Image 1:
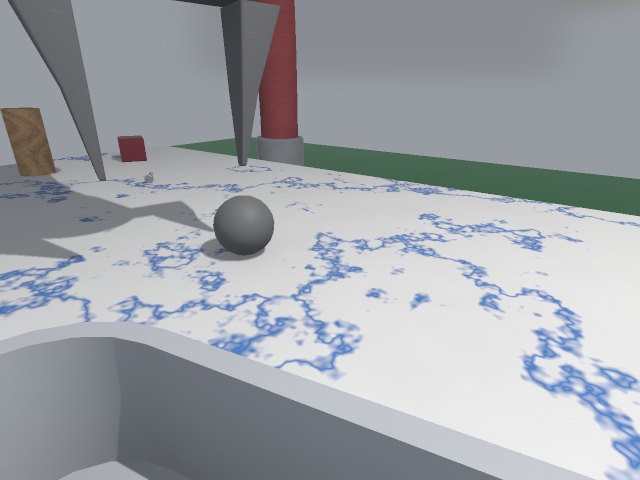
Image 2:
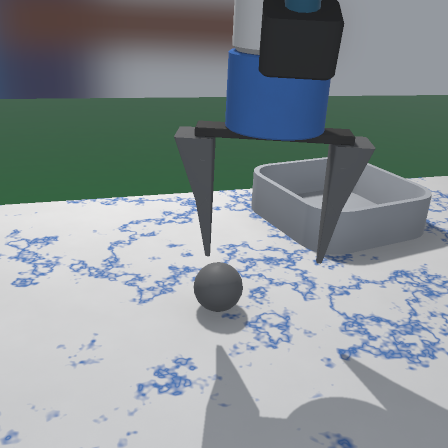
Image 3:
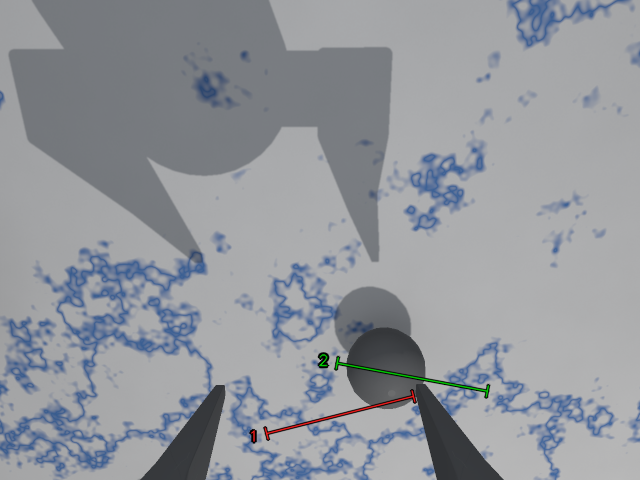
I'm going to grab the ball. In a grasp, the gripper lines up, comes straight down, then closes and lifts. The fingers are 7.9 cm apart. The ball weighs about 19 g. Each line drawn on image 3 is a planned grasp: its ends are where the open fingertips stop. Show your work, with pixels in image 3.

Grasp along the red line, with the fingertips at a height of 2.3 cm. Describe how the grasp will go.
Open fingertips: [266, 433] and [413, 396]
Way in: a finger hits the ball at [414, 397].
Answer: A finger hits the ball on the way in.
